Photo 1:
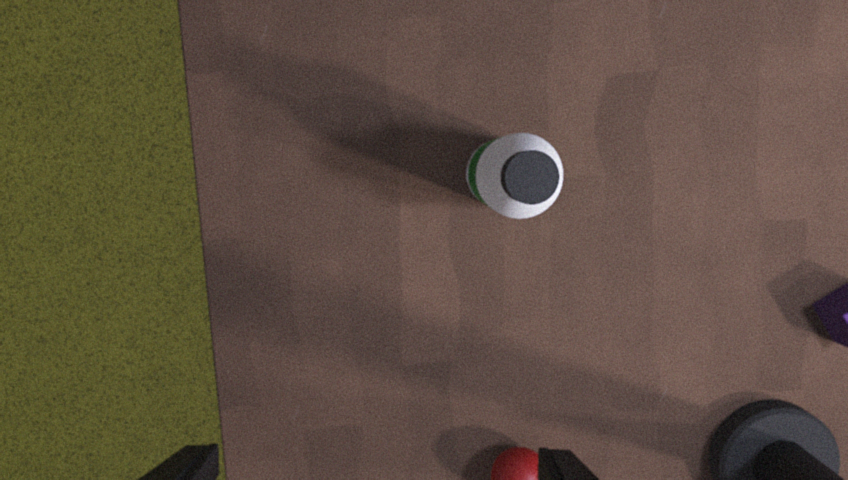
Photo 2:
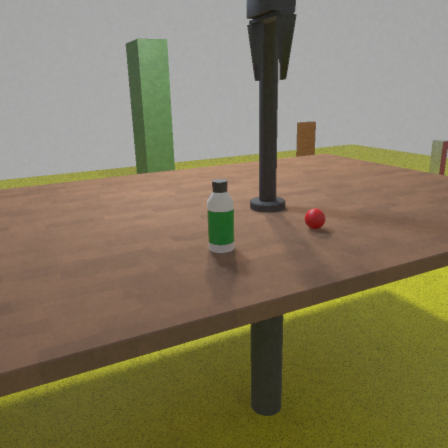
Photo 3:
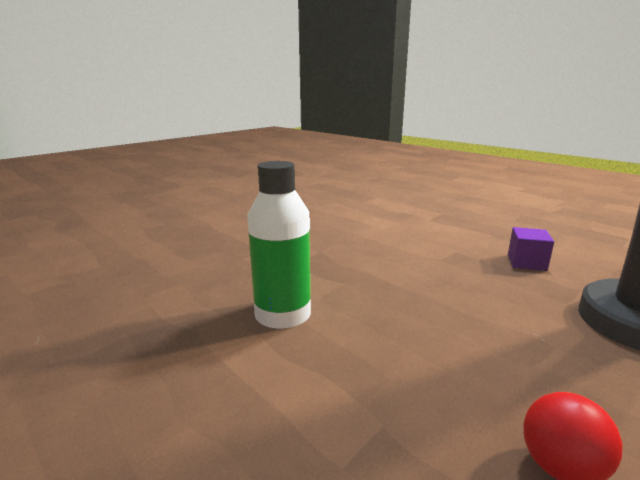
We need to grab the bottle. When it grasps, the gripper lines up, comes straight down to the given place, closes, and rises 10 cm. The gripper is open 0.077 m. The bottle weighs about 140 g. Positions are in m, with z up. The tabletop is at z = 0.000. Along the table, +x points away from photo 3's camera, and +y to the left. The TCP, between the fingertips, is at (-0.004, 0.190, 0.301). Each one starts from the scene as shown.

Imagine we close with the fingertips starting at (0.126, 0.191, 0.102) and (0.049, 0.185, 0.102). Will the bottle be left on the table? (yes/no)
no

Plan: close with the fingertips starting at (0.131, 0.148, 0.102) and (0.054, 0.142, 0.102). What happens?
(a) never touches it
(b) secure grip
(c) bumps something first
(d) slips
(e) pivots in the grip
a

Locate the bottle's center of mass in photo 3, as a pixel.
(280, 254)

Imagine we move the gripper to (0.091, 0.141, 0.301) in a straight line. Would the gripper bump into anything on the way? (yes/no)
no

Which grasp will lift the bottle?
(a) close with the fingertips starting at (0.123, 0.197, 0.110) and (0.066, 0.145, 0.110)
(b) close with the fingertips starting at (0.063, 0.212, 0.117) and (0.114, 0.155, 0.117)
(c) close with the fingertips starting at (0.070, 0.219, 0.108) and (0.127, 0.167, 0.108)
(b)

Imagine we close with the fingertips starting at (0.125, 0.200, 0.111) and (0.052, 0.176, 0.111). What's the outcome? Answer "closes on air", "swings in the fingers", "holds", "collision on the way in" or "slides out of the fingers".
holds

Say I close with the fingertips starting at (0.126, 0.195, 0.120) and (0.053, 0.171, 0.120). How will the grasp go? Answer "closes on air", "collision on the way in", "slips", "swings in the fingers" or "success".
success

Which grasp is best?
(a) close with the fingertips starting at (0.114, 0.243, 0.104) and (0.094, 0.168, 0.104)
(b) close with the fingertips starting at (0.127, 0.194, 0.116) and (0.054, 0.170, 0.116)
(b)

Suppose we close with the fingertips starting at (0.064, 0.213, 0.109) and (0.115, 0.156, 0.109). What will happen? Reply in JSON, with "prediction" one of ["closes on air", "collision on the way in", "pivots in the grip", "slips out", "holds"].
{"prediction": "holds"}
